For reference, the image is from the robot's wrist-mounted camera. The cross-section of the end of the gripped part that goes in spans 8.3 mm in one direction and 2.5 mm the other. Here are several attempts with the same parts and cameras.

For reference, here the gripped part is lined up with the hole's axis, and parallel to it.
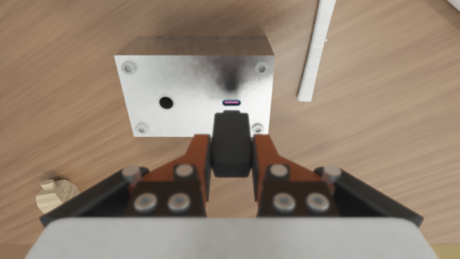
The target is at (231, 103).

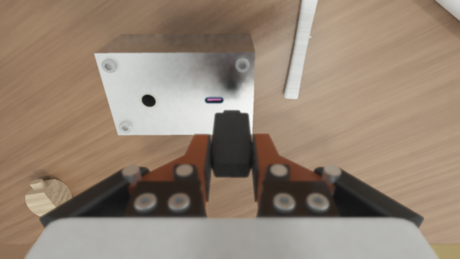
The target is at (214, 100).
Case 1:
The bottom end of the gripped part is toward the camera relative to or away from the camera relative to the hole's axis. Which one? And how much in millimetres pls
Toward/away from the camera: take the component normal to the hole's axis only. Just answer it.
Away, 1 mm

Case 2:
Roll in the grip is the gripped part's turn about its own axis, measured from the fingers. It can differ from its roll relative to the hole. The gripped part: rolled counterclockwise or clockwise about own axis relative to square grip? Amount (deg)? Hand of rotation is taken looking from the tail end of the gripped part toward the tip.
0 degrees

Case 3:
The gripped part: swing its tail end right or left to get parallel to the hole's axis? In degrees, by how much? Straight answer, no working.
0 degrees
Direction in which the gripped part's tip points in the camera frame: [0.00, -0.55, 0.84]

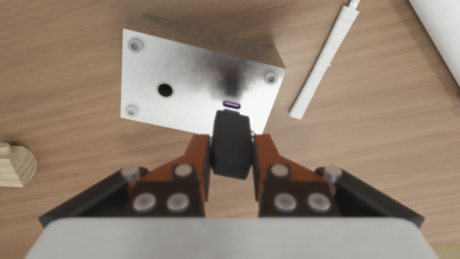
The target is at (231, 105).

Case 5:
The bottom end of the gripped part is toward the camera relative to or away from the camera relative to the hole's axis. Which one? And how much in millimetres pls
0 mm

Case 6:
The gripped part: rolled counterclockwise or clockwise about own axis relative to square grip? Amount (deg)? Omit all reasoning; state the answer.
Clockwise, 14 degrees

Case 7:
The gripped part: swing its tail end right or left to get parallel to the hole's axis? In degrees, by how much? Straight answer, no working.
0 degrees
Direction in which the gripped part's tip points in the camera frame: [0.00, -0.55, 0.84]

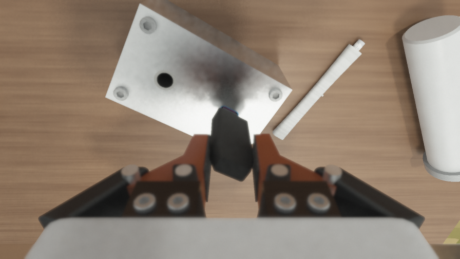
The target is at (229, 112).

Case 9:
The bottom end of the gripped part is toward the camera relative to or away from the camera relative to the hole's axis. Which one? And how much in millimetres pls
0 mm

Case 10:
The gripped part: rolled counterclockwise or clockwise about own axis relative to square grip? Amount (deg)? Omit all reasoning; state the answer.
Clockwise, 30 degrees

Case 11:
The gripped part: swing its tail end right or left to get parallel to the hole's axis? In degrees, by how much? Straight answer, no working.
0 degrees
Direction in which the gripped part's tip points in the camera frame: [-0.03, -0.53, 0.85]

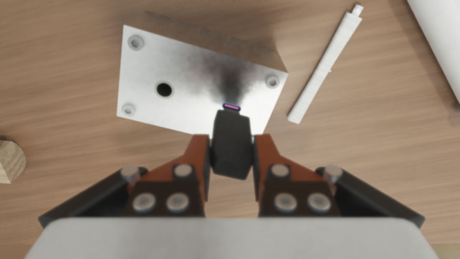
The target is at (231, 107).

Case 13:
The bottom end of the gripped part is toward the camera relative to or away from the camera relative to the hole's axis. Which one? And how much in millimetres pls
0 mm

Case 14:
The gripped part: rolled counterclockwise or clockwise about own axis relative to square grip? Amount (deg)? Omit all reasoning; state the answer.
Clockwise, 17 degrees

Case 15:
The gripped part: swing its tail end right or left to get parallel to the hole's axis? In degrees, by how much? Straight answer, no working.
0 degrees
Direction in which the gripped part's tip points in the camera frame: [0.00, -0.55, 0.84]

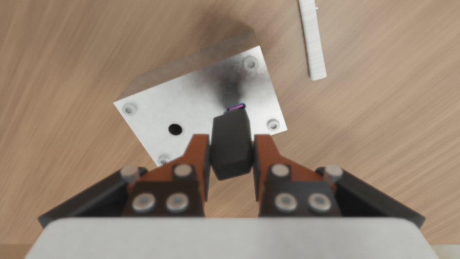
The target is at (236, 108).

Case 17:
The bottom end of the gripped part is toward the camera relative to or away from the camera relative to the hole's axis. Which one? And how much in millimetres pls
Away, 1 mm

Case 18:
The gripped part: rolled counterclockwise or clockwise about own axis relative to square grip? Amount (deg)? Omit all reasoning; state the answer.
Counterclockwise, 20 degrees

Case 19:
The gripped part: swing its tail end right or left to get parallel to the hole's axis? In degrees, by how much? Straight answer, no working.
0 degrees
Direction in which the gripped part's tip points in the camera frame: [0.00, -0.55, 0.84]

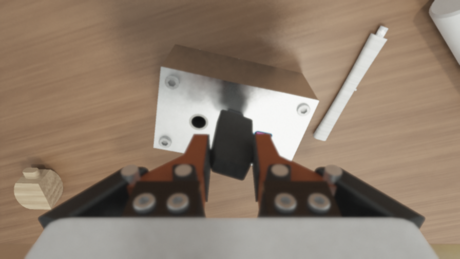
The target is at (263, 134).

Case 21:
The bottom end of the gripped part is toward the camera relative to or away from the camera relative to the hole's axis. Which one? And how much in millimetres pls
Toward, 14 mm

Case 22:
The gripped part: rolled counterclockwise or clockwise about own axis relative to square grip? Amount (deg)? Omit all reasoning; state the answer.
Clockwise, 19 degrees

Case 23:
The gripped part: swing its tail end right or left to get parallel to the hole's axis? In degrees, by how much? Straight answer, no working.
Right, 3 degrees
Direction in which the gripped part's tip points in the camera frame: [0.06, -0.52, 0.86]

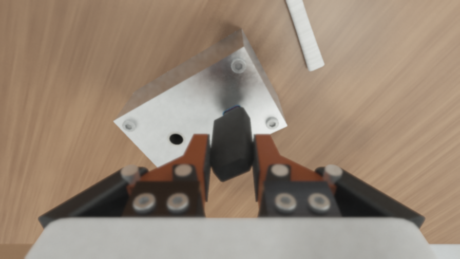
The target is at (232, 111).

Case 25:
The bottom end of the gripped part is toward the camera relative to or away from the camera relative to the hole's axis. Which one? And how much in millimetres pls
0 mm

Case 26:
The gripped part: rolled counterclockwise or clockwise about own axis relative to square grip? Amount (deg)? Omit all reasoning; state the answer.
Counterclockwise, 30 degrees

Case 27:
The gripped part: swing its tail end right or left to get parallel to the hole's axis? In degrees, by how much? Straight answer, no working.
0 degrees
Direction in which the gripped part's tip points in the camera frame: [0.01, -0.54, 0.84]
